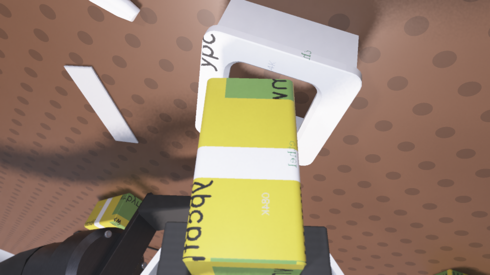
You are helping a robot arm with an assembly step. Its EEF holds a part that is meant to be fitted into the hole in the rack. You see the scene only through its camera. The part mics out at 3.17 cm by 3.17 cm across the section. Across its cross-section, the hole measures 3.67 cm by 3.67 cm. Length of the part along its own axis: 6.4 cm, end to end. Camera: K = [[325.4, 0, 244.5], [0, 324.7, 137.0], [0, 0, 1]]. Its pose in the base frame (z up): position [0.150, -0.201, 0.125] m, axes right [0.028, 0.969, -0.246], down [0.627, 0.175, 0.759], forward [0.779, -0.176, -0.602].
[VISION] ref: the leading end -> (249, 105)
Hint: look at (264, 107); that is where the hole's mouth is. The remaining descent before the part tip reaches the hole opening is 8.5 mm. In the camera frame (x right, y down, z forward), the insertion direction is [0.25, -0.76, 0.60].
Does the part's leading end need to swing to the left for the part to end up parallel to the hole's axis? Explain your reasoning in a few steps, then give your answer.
Leading end at (249, 105)
50 mm back along its center line: (245, 228)
If it were straight, that would be at (210, 219)
The difference has a component of 36.0 px to the right
At about 3.23 px/mm, that's 36.0 / 3.23 = 11.1 mm
Its tail end leans asin(11.1 / 50) = 13° that way, so its leading end points to the left
So: no
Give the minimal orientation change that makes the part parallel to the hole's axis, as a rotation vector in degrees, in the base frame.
[12, -4, 0]
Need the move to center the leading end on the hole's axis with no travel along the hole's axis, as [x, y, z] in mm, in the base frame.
[8.2, 4.6, 0.0]
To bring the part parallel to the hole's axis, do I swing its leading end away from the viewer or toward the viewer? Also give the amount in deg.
away, 1°
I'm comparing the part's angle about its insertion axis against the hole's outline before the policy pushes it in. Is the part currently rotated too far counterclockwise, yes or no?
Yes.
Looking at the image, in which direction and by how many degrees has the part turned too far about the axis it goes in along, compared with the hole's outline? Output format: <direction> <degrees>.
counterclockwise 10
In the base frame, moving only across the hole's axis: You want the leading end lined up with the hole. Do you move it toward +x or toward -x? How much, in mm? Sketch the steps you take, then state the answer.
Move to the right ≈ 6.2 mm, along [0.21, 0.98, 0.00]
Move away from the viewer ≈ 7.0 mm, along [0.98, -0.21, 0.00]
x: 6.2 × 0.21 + 7.0 × 0.98 = 8.2 mm
So: +x, 8.2 mm
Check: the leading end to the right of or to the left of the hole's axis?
left
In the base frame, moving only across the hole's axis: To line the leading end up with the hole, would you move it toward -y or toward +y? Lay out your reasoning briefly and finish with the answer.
Move to the right ≈ 6.2 mm, along [0.21, 0.98, 0.00]
Move away from the viewer ≈ 7.0 mm, along [0.98, -0.21, 0.00]
y: 6.2 × 0.98 + 7.0 × -0.21 = 4.6 mm
So: +y
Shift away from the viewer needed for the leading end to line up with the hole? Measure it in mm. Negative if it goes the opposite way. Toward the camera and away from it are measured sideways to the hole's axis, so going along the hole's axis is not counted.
+7.0
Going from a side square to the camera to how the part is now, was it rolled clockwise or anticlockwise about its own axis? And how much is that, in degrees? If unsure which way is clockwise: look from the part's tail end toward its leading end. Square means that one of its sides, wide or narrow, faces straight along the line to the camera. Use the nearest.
0°
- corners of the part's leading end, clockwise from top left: (208, 77), (292, 79), (284, 129), (214, 127)
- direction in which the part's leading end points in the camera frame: [0.03, -0.82, 0.57]
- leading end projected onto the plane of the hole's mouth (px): (254, 91)
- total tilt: 13°
